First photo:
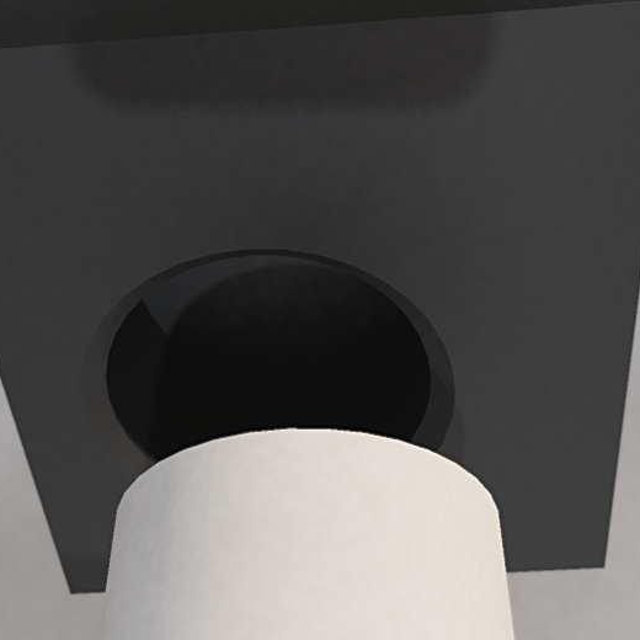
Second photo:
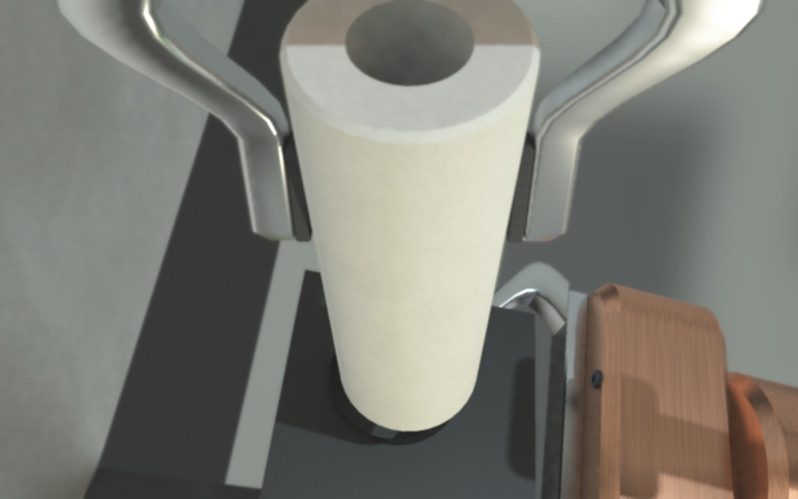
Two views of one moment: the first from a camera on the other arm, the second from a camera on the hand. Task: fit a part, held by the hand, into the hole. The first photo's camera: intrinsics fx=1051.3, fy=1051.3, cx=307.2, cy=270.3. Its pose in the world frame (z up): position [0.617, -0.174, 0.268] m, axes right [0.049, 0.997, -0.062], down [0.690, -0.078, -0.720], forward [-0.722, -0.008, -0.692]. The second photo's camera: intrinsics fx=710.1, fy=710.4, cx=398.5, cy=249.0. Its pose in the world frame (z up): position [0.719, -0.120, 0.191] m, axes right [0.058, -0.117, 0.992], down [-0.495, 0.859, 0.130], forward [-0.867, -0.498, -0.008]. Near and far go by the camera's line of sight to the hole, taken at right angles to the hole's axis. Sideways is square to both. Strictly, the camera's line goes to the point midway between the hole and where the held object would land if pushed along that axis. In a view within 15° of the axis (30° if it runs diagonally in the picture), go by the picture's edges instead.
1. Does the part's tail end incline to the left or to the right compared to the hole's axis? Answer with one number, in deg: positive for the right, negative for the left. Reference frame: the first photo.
0.2

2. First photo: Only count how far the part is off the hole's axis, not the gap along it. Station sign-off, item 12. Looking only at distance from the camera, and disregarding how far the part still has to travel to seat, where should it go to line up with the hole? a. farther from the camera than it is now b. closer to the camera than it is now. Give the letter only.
a

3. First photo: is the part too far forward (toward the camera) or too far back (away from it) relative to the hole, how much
too far forward, 1 mm

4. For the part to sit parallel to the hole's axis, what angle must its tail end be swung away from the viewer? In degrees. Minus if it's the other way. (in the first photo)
-13.1

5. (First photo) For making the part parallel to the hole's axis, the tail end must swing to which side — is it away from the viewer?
No
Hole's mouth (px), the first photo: [268, 403]
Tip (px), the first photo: [307, 534]
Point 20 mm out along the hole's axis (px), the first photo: [259, 580]
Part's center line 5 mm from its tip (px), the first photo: [307, 594]
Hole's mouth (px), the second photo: [393, 374]
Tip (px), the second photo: [408, 364]
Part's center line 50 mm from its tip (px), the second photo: [409, 234]
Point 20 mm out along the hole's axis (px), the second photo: [412, 341]
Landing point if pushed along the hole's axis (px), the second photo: [393, 389]
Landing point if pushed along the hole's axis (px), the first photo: [308, 398]

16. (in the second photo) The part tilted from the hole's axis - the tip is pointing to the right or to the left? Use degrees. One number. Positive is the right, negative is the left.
12.5
